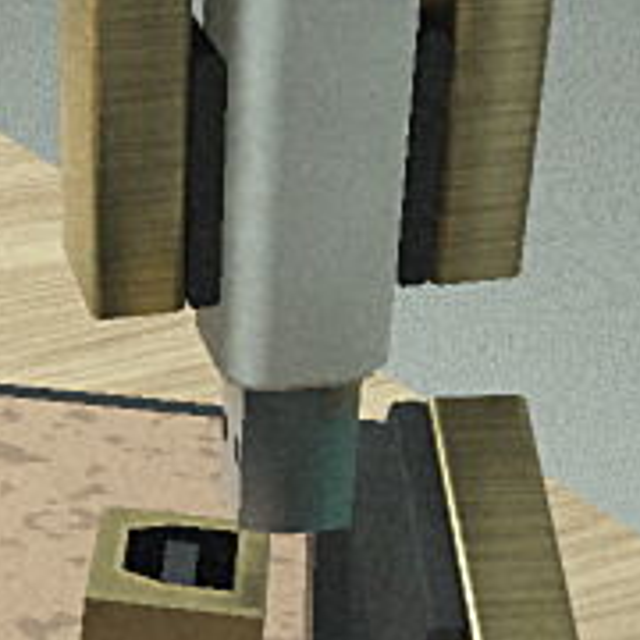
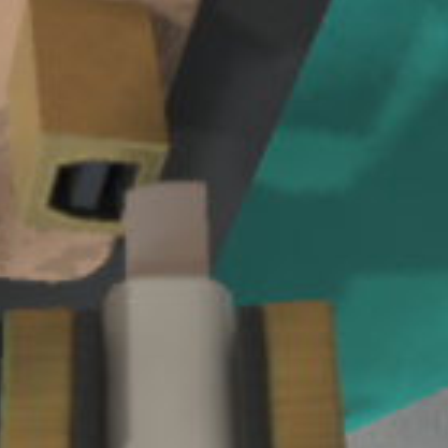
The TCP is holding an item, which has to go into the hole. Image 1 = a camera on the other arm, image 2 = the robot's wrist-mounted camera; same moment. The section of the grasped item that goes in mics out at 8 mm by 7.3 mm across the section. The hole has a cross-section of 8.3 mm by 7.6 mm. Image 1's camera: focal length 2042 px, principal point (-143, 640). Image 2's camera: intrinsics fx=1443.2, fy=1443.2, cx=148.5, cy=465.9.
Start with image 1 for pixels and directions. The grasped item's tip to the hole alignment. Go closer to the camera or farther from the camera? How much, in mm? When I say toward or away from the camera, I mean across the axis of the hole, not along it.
closer, 2 mm

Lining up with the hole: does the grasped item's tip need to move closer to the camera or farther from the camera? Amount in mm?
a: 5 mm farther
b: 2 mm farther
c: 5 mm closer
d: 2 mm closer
d

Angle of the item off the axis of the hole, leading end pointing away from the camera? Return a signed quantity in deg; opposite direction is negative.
3

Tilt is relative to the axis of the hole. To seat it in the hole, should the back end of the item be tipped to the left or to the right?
right

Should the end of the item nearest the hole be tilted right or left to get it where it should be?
left

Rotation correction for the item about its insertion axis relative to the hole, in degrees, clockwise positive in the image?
+16

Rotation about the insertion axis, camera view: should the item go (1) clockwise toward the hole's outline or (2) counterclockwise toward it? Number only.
1
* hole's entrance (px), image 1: (180, 555)
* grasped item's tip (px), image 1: (281, 505)
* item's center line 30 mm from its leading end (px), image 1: (304, 77)
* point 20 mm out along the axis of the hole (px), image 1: (212, 283)
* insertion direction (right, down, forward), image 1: [-0.01, 0.84, 0.54]
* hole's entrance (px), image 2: (91, 190)
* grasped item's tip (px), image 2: (165, 209)
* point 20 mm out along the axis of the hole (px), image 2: (110, 361)
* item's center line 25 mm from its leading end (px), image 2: (171, 440)
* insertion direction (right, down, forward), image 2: [-0.10, -0.85, 0.52]
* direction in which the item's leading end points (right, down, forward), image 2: [-0.01, -0.87, 0.50]
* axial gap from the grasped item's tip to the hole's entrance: 4 mm
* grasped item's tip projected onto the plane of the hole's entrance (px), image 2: (161, 181)
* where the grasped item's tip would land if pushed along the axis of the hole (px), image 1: (274, 550)
